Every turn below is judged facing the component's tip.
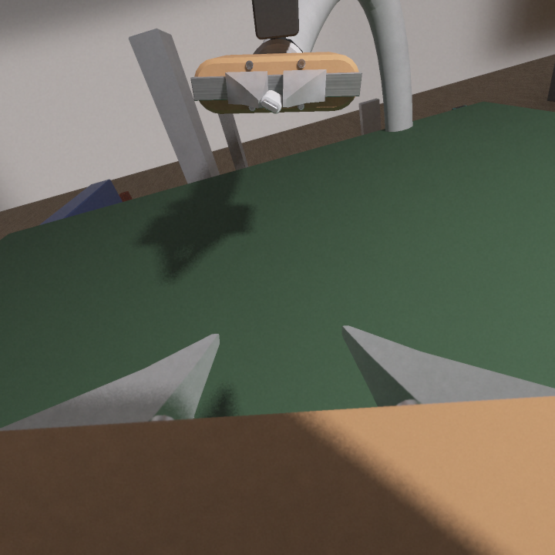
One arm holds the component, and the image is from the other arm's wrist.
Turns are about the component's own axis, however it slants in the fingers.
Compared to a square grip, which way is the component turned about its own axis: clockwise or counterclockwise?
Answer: clockwise
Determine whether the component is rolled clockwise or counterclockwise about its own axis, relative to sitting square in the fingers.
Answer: clockwise
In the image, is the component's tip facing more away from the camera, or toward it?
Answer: toward
